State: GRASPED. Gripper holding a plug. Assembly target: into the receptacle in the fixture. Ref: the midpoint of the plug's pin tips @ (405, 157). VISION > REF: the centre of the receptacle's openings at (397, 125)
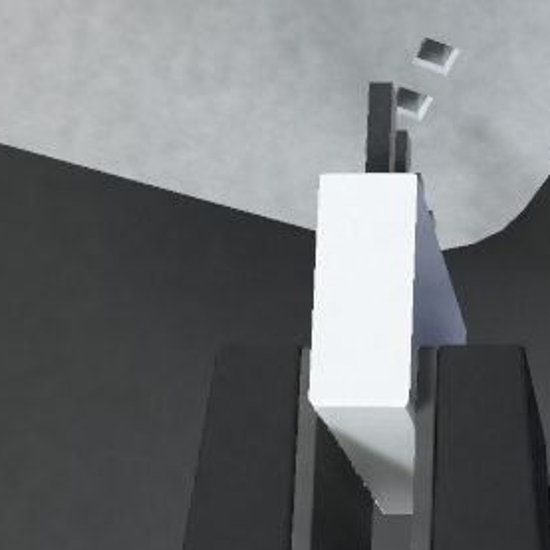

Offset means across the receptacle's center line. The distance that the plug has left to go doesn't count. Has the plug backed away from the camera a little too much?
No

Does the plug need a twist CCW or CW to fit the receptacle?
It needs a 31° twist CW.

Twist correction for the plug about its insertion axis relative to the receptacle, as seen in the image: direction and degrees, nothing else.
clockwise 31°

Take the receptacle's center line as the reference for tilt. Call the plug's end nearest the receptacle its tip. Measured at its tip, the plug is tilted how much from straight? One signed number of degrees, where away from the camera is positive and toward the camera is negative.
-6°

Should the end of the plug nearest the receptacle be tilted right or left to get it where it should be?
left

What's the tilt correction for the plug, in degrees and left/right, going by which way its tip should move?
2° left
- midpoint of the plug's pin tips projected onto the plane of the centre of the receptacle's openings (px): (405, 112)
